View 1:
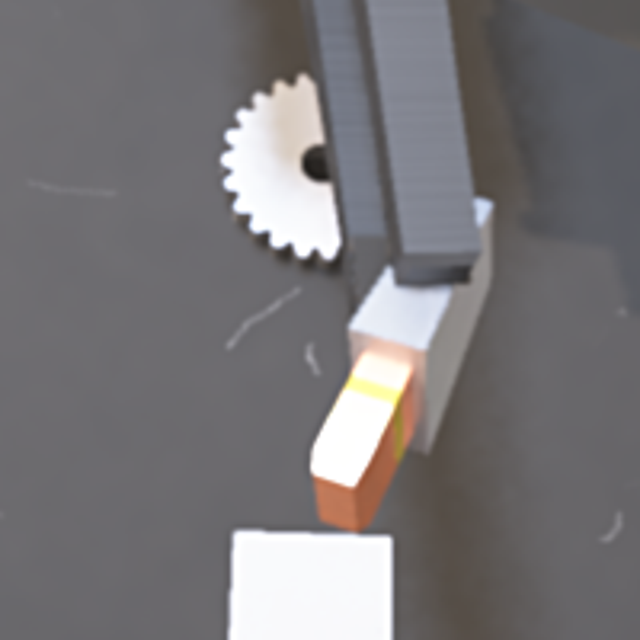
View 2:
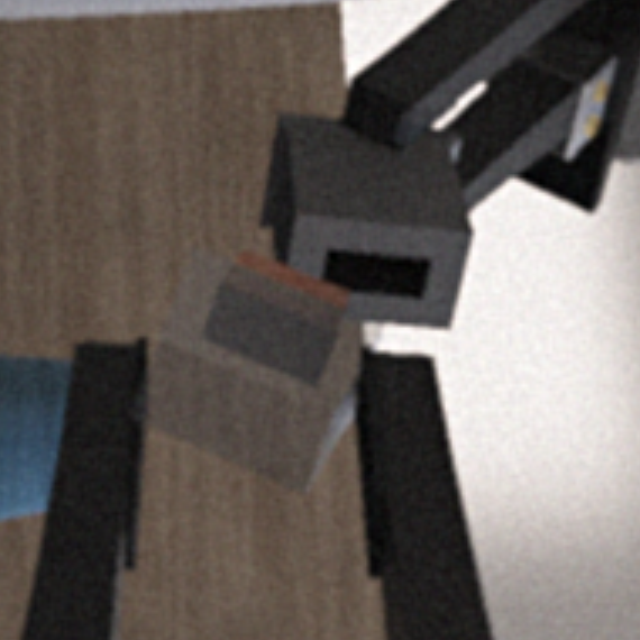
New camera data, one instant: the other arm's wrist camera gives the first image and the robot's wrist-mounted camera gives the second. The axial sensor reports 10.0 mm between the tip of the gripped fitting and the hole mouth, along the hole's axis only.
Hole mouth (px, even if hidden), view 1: [307, 559]
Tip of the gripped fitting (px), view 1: [335, 503]
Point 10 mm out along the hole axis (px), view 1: [309, 473]
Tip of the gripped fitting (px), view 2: [290, 290]
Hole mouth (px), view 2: [375, 274]
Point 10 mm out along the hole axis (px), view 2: [384, 324]
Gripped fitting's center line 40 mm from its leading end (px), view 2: [245, 386]
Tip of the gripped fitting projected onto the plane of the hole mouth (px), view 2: [285, 240]
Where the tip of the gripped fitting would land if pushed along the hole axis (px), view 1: [335, 583]
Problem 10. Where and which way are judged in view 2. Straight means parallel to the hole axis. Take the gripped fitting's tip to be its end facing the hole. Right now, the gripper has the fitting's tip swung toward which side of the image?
Right
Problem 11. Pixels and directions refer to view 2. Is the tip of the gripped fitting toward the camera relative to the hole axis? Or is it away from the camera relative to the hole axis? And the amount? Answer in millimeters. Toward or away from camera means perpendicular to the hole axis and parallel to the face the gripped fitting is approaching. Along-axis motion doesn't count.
Toward, 7.2 mm
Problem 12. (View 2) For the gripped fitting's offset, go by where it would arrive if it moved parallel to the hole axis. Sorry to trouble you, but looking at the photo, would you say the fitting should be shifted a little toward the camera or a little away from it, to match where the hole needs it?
away
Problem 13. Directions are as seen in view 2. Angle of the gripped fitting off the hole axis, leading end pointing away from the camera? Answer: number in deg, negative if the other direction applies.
26.9
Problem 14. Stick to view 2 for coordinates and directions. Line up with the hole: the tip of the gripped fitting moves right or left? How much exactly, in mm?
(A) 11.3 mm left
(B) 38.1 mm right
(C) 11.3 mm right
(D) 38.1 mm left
C
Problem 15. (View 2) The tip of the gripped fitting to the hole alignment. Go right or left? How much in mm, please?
Right, 11.3 mm
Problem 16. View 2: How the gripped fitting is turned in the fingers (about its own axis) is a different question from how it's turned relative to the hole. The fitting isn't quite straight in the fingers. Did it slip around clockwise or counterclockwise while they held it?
It slipped around clockwise, 18.4 degrees.
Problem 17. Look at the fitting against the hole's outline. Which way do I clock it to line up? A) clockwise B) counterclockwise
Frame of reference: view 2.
B
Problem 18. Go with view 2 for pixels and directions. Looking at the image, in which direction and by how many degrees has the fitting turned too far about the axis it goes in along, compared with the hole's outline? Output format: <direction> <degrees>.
clockwise 10.8
